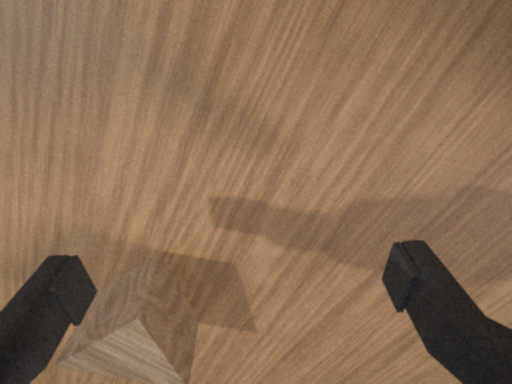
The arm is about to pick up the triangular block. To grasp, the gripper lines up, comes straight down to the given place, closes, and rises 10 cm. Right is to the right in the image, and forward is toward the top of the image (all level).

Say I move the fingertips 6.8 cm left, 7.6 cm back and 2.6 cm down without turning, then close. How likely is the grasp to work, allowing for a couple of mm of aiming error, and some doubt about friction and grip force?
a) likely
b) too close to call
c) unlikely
a

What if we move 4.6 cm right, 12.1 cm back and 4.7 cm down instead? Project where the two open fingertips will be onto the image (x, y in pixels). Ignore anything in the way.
(235, 331) and (381, 325)

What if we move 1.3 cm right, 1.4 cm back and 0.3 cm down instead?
(138, 289) and (407, 277)

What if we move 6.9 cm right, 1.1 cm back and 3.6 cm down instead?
(273, 227) and (491, 218)

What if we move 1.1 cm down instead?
(101, 251) and (375, 240)

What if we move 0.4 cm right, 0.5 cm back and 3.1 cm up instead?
(58, 375) and (441, 360)

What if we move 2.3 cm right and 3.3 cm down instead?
(173, 214) and (407, 204)
